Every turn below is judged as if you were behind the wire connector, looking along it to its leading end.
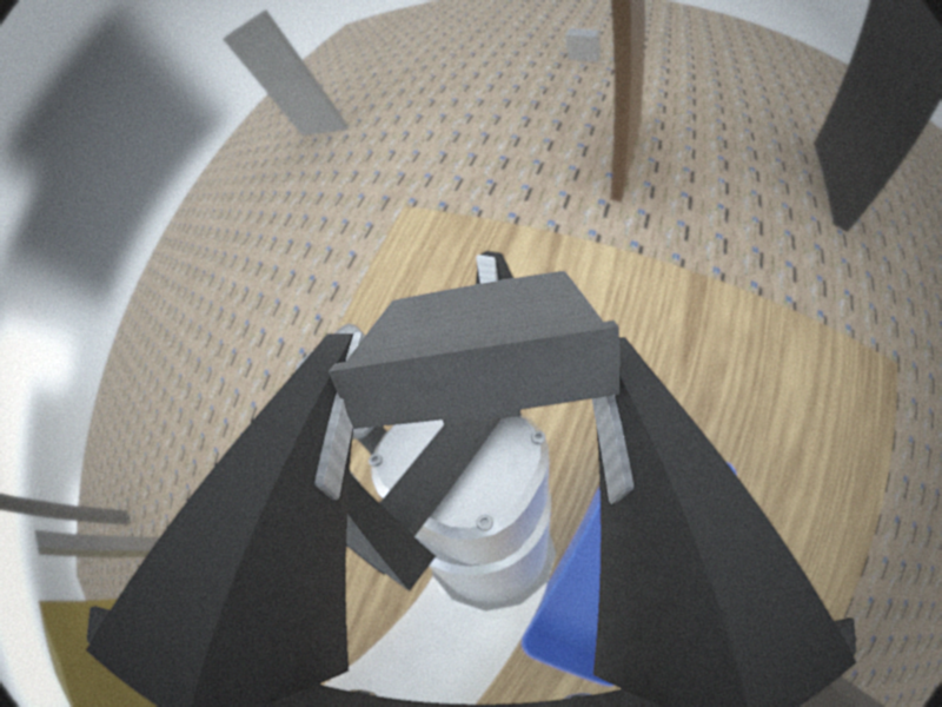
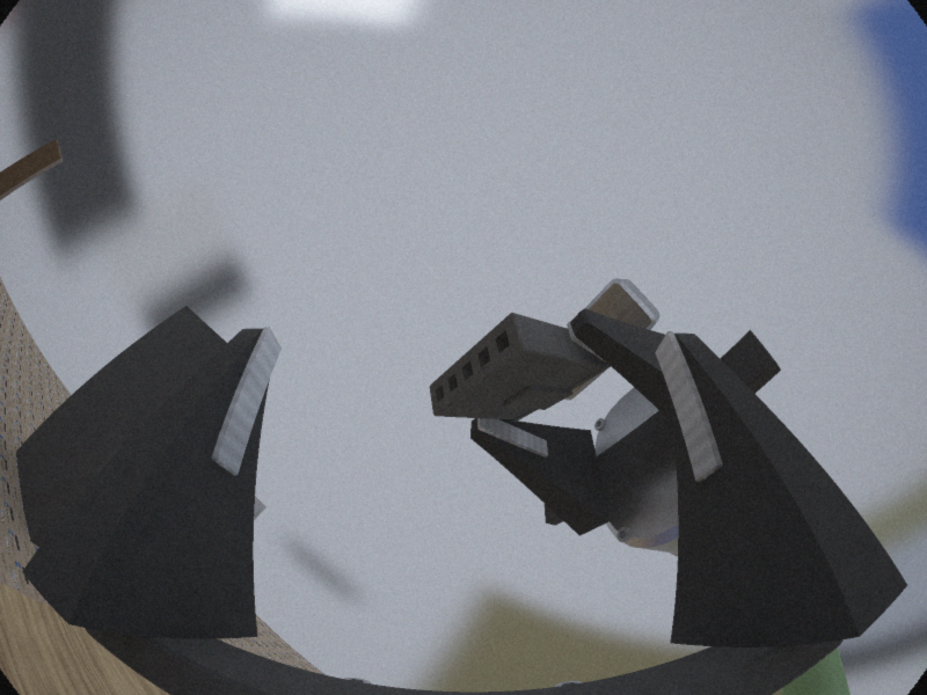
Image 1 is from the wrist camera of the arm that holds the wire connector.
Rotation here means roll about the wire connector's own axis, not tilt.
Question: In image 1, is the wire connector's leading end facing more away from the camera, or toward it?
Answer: away
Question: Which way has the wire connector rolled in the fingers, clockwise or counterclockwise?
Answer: counterclockwise
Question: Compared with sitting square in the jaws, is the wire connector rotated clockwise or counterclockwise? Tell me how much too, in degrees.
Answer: 12° counterclockwise
